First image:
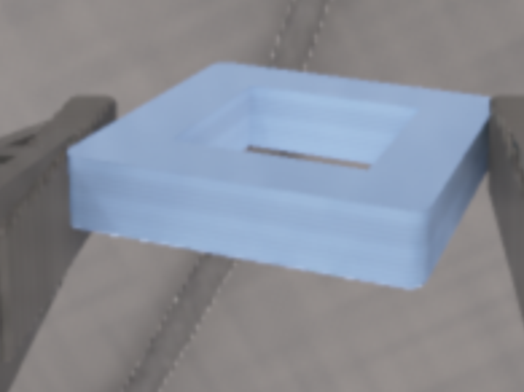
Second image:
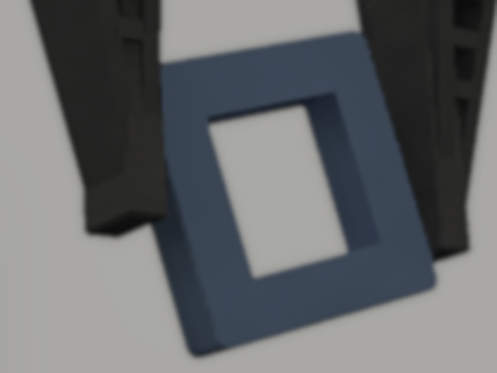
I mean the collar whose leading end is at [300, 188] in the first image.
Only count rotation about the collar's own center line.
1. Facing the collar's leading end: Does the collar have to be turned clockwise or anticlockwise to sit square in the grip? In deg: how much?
16.3° clockwise
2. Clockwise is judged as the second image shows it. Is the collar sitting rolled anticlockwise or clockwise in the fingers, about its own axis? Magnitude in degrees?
16.3° anticlockwise
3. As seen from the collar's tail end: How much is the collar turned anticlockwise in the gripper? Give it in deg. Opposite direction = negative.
-16.3
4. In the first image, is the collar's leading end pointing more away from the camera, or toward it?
Away
